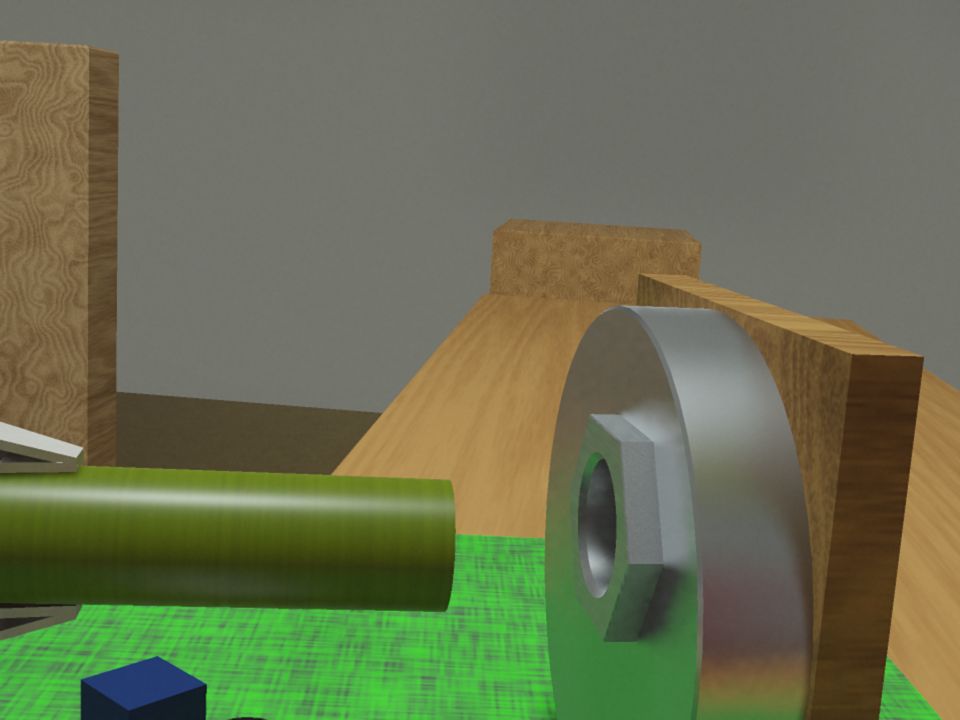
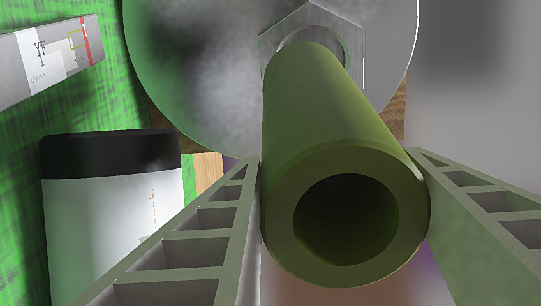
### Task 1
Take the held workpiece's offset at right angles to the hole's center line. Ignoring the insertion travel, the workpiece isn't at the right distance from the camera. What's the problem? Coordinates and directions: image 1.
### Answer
It's too far from the camera.

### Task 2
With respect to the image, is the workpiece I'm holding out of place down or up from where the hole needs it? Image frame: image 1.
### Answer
down
